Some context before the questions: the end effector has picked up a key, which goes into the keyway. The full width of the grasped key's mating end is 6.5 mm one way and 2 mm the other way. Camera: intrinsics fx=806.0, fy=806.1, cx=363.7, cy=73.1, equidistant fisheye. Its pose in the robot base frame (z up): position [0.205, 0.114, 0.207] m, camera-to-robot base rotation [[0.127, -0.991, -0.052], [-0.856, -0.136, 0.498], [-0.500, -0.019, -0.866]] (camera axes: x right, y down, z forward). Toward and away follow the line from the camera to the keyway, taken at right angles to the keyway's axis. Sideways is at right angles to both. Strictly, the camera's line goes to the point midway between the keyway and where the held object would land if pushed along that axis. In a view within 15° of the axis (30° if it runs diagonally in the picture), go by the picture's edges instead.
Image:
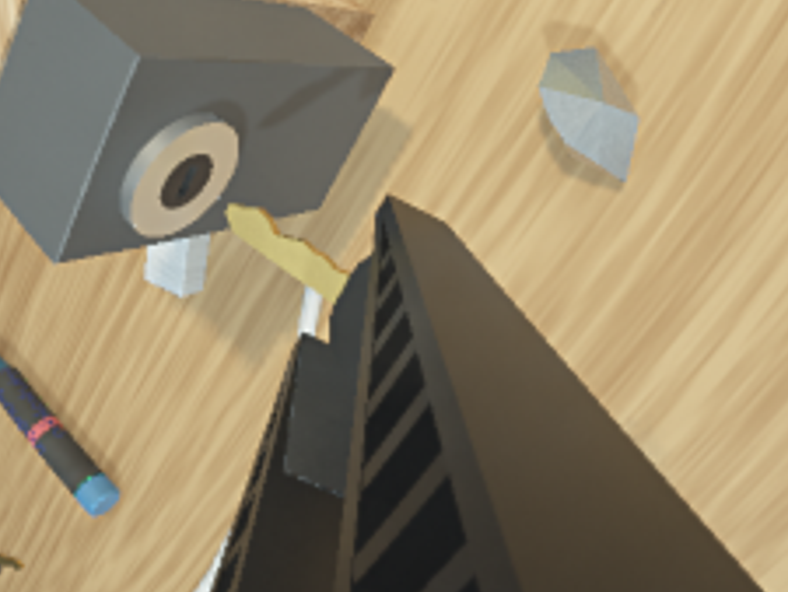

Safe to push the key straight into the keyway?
Not yet. Tilt the key's tail end 5° down in the image, pivoting on its tip. Roll it 3° counterclockwise, as seen from its tail end. Shift the key 1.9 mm down in the image and 3.4 mm toward the camera. Then slide it straight in.

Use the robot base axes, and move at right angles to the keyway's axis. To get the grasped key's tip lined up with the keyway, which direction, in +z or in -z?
+z

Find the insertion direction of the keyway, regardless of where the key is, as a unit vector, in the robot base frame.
[0.39, 0.92, 0.00]

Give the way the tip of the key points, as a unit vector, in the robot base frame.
[0.33, 0.94, 0.06]

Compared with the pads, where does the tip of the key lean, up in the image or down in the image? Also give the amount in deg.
Down, 4°

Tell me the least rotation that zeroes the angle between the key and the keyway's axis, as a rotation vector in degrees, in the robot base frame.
[-3, 1, -4]

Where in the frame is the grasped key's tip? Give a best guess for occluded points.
(230, 207)

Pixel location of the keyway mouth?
(186, 181)

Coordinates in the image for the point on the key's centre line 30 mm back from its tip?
(362, 300)

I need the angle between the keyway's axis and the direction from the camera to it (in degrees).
59°

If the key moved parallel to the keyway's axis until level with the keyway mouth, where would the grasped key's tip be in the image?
(200, 180)
